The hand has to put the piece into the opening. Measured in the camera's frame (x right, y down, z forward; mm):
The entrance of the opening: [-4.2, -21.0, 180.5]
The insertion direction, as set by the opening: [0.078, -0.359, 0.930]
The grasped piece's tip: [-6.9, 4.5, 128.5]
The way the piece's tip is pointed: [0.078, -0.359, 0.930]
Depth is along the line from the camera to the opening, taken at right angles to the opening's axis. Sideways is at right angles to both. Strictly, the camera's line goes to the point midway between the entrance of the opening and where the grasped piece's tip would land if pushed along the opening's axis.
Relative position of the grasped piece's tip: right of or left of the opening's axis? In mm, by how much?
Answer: Right, 3.4 mm
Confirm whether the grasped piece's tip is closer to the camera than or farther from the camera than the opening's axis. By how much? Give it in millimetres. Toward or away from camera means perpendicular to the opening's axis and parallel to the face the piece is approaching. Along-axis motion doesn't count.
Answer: Farther, 4.1 mm
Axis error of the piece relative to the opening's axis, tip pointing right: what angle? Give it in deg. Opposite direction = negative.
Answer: 0
